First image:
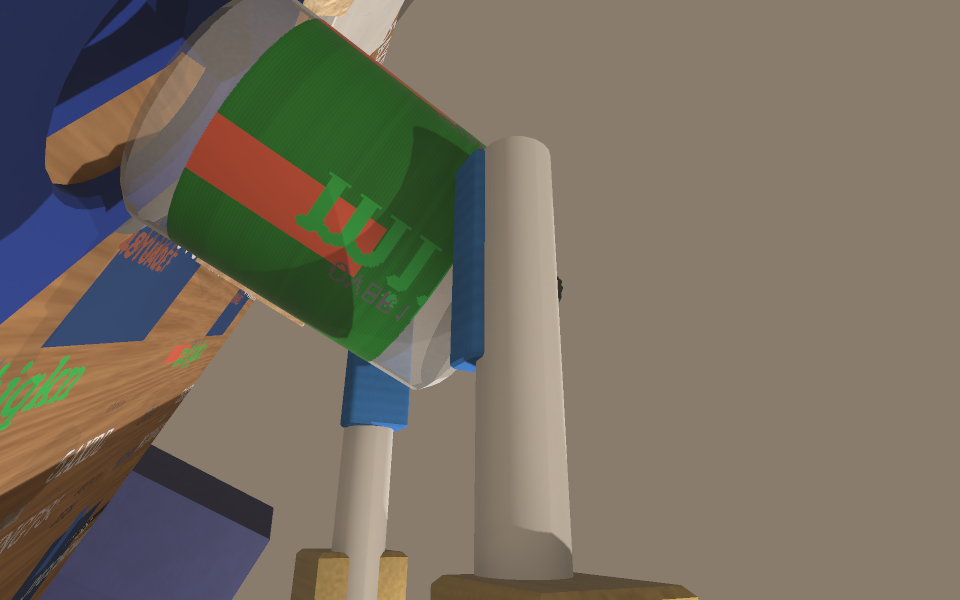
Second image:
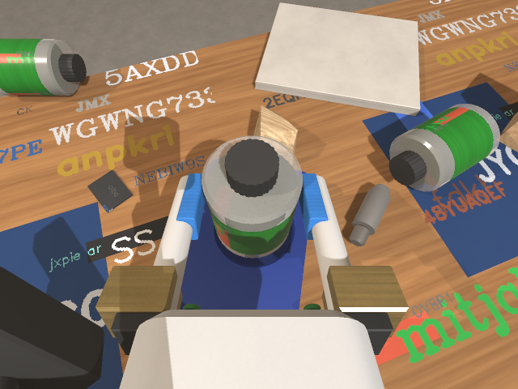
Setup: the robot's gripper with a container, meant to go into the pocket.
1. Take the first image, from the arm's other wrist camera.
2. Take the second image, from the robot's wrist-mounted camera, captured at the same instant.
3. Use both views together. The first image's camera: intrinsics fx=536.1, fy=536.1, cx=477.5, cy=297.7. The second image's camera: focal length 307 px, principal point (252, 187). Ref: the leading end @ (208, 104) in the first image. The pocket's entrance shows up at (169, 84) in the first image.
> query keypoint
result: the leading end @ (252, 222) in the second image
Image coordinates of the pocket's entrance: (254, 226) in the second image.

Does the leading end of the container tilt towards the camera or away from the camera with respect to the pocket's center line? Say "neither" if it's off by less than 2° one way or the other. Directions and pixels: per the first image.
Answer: neither
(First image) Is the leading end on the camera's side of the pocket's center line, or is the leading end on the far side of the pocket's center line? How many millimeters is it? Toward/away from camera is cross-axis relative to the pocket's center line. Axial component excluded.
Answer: 0.4 mm to the camera's side
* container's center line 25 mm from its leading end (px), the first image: (325, 185)
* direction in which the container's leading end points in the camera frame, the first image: [-0.80, -0.55, -0.24]
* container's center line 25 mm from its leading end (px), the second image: (252, 206)
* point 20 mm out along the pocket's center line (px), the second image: (254, 215)
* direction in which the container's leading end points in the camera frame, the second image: [0.01, 0.46, 0.89]
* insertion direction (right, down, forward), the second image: [0.00, 0.46, 0.89]
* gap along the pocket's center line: 7.3 mm
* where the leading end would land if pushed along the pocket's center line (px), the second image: (252, 225)
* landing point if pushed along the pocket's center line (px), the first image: (172, 78)
